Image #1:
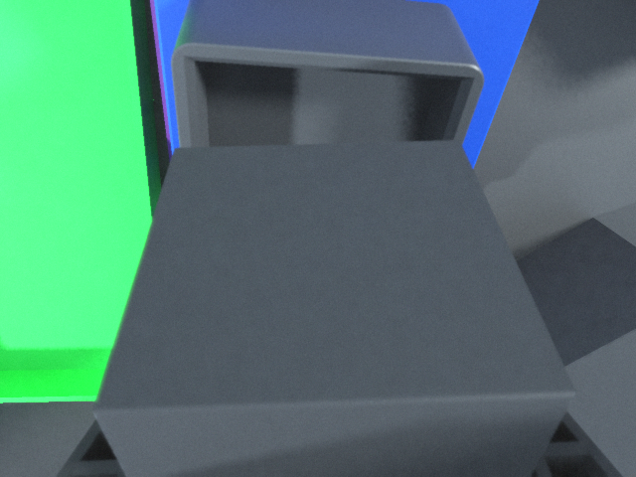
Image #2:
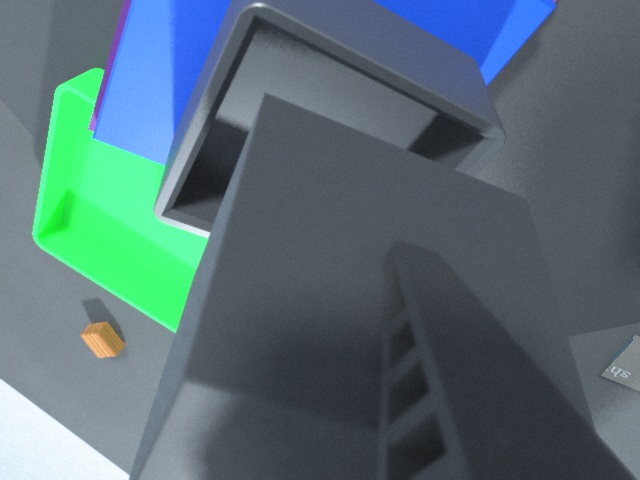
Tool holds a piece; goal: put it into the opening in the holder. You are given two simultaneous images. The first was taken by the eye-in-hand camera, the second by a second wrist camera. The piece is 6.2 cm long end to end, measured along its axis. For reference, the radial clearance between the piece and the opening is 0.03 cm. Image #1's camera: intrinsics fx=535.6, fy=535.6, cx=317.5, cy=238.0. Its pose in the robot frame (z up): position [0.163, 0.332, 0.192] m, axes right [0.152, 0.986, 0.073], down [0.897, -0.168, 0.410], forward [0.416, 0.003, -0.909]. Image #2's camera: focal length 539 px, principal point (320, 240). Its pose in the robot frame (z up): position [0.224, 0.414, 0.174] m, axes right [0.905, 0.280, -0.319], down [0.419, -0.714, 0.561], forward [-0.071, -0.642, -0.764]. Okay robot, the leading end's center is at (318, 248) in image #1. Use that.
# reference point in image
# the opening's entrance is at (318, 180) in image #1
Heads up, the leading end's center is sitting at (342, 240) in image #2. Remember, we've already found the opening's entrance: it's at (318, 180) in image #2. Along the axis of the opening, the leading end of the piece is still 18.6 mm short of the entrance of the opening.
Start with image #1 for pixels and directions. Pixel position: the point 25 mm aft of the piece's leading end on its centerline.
(323, 328)

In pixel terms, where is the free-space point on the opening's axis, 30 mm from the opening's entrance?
(323, 266)

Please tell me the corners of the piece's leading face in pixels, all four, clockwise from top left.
(174, 146), (459, 139), (424, 323), (213, 331)

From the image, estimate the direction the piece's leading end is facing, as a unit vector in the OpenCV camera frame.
[-0.04, -0.65, 0.76]

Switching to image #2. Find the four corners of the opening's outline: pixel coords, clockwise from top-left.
(259, 27), (486, 141), (356, 278), (170, 213)

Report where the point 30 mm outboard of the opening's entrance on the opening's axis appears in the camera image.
(319, 269)

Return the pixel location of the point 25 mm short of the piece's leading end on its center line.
(337, 325)

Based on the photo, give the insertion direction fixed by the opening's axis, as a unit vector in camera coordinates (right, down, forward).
[-0.01, -0.73, 0.68]

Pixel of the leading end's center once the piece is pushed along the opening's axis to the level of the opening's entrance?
(340, 188)

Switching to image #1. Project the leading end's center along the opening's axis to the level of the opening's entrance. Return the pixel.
(316, 198)

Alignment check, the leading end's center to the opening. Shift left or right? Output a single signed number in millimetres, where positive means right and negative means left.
1

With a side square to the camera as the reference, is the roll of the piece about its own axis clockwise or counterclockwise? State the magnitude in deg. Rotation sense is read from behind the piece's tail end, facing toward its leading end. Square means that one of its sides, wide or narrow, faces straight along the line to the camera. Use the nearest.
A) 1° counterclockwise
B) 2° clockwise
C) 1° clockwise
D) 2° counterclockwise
B

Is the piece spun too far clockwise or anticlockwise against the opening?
anticlockwise

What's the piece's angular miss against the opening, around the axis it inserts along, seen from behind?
6 degrees counterclockwise

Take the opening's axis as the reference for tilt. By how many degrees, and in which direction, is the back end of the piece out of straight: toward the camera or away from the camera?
5°, toward the camera

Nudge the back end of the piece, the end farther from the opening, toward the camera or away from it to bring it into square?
Away from it

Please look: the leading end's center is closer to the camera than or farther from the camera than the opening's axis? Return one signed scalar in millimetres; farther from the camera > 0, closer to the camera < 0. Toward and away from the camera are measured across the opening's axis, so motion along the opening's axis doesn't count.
6

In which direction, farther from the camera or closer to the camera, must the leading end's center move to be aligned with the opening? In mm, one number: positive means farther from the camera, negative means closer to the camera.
-6
